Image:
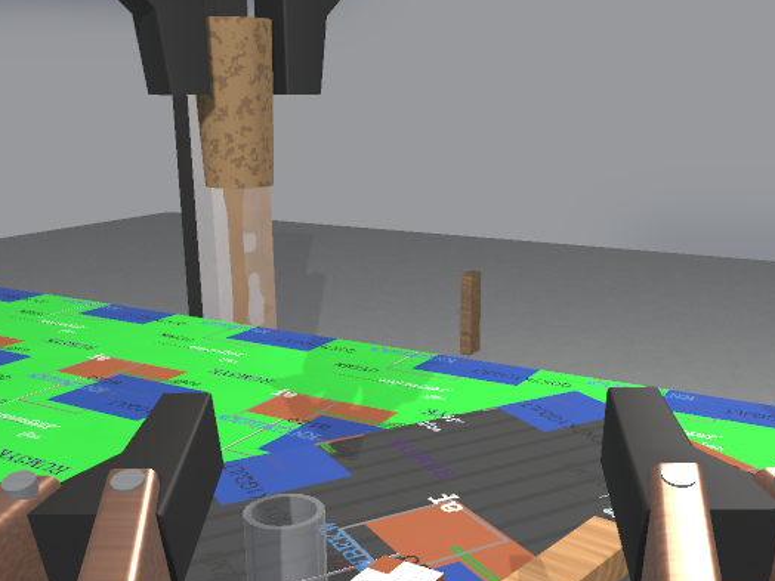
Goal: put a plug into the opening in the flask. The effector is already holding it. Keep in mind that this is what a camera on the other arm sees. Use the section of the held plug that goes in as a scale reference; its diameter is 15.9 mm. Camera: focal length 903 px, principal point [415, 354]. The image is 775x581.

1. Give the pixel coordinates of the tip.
[239, 185]
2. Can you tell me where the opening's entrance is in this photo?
[284, 510]
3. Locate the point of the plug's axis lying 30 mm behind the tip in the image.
[231, 38]
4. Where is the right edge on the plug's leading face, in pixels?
[273, 184]
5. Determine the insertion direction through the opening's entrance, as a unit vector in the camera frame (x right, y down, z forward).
[0.00, 0.96, 0.28]
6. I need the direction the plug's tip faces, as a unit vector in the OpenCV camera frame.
[0.00, 0.96, 0.28]
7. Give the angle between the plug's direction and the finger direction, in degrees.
0 degrees
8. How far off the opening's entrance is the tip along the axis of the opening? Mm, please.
81.5 mm
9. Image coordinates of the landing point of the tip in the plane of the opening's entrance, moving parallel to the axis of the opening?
[259, 525]
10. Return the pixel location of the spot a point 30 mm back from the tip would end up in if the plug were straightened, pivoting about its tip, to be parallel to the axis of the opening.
[231, 38]
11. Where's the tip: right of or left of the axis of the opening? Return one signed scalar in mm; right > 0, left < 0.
-6.2
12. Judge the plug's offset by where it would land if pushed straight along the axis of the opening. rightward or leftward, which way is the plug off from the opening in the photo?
leftward
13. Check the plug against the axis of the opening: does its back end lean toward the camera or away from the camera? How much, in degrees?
0 degrees
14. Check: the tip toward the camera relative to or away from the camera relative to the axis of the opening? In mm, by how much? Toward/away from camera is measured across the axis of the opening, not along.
Toward, 7.2 mm
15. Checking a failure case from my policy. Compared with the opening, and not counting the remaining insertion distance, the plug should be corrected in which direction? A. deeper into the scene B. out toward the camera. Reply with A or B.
A
